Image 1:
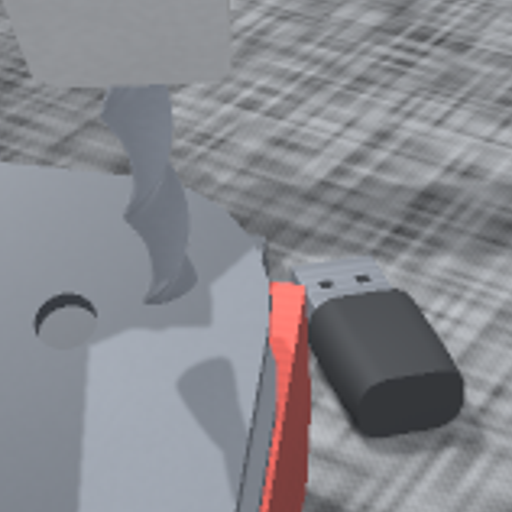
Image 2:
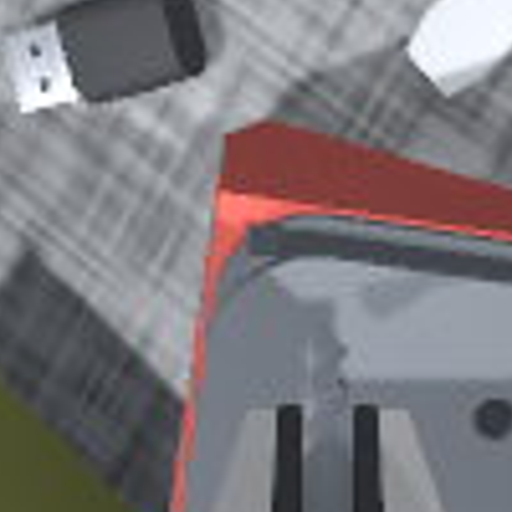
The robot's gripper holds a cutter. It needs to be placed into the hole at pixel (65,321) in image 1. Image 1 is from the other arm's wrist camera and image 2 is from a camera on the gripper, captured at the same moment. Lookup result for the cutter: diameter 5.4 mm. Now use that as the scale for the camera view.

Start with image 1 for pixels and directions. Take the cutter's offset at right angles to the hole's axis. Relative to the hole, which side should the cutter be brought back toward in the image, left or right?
Left
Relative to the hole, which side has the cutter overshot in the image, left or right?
Right
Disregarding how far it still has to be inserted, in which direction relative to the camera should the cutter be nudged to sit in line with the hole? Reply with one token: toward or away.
away
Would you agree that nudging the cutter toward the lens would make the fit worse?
Yes
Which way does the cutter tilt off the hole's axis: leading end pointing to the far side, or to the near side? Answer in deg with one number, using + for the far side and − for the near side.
-2
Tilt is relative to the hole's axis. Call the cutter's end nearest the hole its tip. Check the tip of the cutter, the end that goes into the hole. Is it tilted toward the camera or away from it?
Toward the camera
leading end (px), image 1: (170, 288)
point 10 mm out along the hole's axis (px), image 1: (48, 265)
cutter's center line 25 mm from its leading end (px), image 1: (136, 114)
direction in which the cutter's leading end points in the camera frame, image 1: [0.09, 0.57, 0.82]
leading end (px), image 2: (327, 338)
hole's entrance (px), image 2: (327, 395)
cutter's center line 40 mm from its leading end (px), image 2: (327, 481)
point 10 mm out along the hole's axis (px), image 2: (329, 427)
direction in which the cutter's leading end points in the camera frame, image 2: [0.00, -0.43, 0.90]
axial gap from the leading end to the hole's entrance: 0.54 cm
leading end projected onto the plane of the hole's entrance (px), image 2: (326, 322)
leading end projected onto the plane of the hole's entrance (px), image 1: (176, 318)
